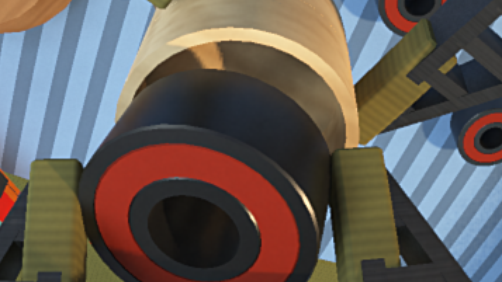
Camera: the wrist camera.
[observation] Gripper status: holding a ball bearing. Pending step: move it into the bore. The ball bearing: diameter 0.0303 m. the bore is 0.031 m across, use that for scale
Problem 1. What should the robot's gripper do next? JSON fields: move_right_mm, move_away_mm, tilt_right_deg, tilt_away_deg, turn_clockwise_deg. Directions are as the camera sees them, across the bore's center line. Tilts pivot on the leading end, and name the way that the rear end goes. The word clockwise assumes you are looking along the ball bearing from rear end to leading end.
{"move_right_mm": 1.4, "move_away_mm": -1.6, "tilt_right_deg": 9, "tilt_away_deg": 1, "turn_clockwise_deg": 0}
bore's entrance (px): [235, 138]
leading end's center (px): [221, 168]
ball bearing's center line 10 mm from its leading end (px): [201, 213]
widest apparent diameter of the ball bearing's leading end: 221 px
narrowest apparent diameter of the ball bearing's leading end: 174 px
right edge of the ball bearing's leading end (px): [330, 193]
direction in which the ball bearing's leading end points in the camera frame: [0.25, -0.40, 0.88]
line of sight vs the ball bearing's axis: 38°
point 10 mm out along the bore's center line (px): [229, 183]
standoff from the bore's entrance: 5.1 mm
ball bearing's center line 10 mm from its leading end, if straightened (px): [214, 217]
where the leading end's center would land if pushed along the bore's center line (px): [224, 146]
